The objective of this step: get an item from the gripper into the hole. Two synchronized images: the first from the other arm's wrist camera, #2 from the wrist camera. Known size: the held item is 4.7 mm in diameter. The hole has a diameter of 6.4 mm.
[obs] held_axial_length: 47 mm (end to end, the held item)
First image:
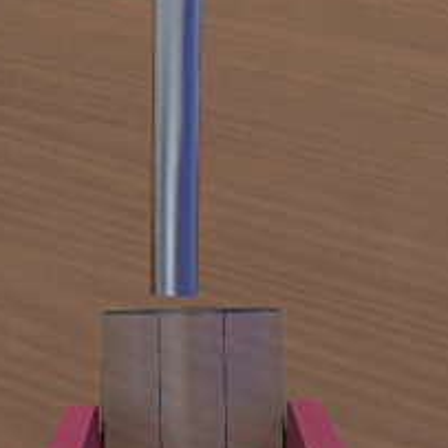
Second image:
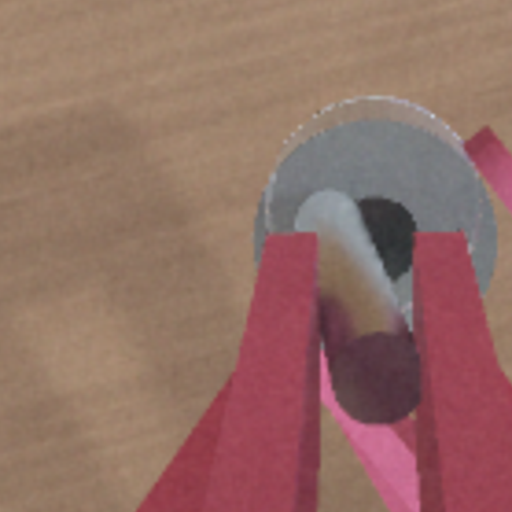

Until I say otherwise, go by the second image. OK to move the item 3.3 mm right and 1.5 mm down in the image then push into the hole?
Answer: Not yet. Swing the item's tail end 4° left and 2° up in the image, pivoting on its tip. Then make that move, and push it straight in.
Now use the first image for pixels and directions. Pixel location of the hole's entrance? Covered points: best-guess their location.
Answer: (191, 311)
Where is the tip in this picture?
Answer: (173, 295)
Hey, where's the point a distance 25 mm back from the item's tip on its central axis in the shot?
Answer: (177, 37)
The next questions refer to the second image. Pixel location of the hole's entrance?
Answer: (375, 241)
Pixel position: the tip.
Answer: (328, 223)
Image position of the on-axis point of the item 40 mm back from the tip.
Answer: (368, 347)
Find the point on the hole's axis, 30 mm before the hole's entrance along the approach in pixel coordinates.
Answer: (378, 312)
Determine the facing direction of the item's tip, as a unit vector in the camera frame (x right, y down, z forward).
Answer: [-0.08, -0.09, 0.99]
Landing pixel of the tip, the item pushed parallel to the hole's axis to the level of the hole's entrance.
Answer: (328, 220)
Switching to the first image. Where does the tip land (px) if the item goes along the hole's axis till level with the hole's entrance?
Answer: (174, 312)
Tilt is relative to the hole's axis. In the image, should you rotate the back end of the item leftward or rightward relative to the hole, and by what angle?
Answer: Leftward, 2°
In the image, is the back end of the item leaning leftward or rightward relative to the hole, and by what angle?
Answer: Rightward, 2°
